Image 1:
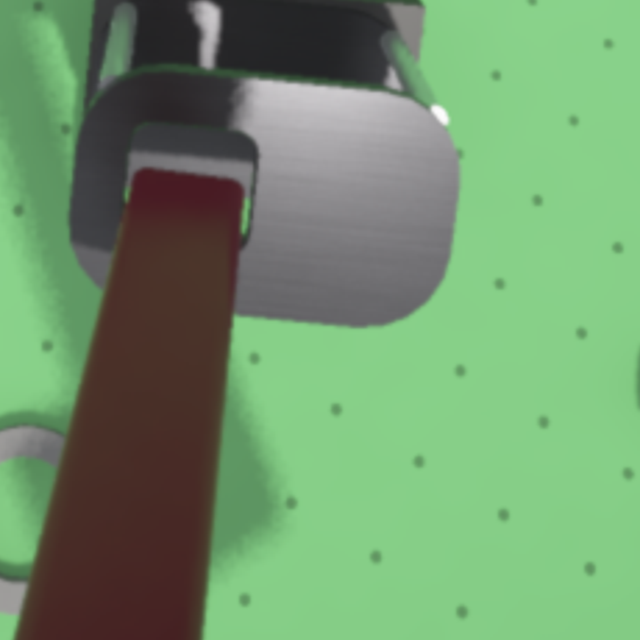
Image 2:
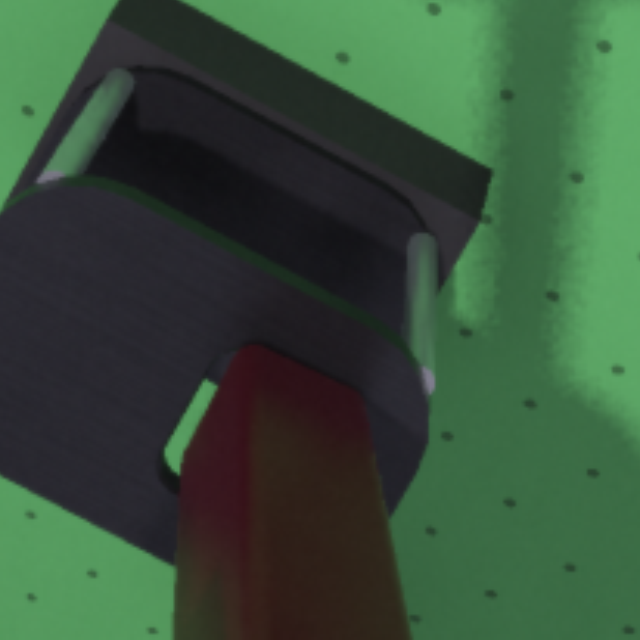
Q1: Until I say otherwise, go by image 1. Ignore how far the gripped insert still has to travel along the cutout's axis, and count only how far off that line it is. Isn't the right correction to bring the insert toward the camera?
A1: Yes
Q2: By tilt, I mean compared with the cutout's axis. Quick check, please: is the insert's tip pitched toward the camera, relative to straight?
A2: Yes
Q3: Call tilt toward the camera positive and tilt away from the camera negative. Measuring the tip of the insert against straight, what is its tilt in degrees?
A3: +8°
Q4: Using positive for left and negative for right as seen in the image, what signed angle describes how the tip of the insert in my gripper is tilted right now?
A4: -6°
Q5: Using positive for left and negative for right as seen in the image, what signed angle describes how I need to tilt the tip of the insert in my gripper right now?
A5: 6°
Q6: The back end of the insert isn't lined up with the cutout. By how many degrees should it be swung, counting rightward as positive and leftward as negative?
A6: +6°
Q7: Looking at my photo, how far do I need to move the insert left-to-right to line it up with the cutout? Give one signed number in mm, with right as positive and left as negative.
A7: +0.8 mm
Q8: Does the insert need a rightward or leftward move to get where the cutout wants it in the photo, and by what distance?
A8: Rightward, 0.8 mm
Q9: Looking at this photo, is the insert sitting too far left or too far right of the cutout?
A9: It's sitting too far left.
